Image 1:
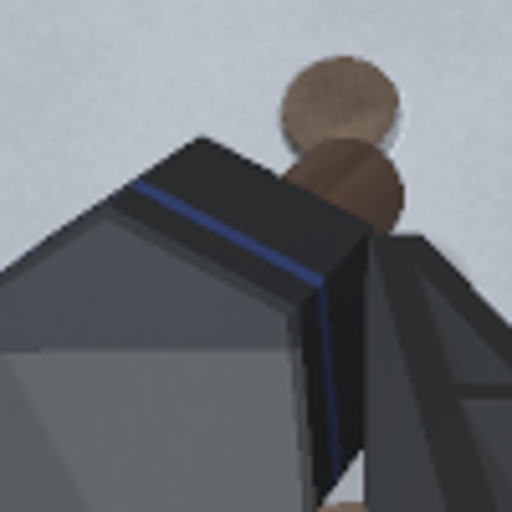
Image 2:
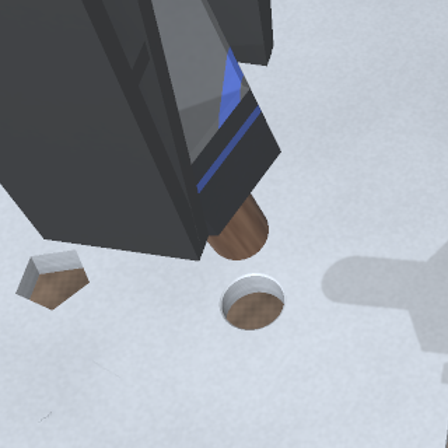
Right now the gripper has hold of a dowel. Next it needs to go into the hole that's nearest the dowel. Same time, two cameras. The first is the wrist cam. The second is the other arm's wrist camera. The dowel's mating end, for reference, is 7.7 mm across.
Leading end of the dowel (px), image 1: (347, 194)
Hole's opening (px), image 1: (343, 117)
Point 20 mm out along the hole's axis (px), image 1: (361, 184)
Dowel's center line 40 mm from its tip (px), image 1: (169, 371)
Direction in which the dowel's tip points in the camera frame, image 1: [0.30, -0.30, 0.91]
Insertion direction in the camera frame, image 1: [0.00, -0.31, 0.95]
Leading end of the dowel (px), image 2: (238, 231)
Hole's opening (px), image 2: (252, 301)
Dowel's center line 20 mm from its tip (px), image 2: (201, 180)
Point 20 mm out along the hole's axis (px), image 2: (233, 222)
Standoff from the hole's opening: 19.4 mm
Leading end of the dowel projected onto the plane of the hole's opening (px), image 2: (256, 307)
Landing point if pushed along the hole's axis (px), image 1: (331, 128)

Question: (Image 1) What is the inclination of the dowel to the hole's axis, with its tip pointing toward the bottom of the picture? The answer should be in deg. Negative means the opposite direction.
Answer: 0.1

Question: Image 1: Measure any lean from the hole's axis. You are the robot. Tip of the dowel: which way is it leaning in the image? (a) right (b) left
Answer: a

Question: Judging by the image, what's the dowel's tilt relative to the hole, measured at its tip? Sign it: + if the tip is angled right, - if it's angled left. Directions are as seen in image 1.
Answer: 17.2°

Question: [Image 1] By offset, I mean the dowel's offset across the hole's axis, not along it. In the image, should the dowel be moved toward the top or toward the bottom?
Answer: Top

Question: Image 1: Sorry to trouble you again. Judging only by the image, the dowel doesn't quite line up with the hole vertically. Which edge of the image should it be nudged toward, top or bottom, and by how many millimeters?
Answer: Top, 0.8 mm
